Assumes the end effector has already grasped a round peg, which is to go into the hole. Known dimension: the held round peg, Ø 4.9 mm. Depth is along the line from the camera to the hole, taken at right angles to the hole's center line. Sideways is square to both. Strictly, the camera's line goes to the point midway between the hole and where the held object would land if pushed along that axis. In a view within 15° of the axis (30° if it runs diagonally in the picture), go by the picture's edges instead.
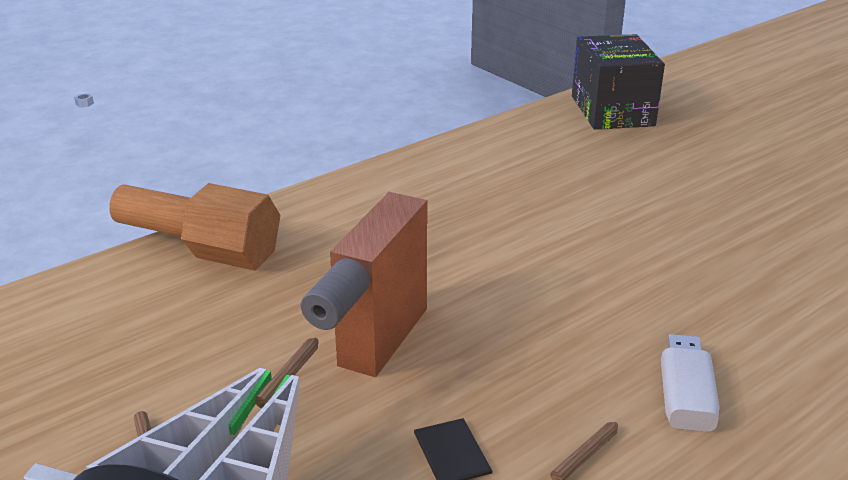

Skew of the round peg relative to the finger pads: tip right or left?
right
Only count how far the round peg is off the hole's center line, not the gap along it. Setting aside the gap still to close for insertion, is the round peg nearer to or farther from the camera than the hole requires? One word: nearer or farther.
farther
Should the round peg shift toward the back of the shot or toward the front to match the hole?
Toward the front
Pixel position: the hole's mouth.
[318, 312]
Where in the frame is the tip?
[316, 339]
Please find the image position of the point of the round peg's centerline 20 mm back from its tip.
[286, 373]
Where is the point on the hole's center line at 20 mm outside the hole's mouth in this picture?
[288, 345]
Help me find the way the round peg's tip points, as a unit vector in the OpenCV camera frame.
[0.41, -0.49, 0.77]
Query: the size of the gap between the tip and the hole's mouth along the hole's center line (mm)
1.9
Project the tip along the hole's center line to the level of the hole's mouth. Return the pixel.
[318, 336]
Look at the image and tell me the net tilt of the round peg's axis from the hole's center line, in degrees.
0
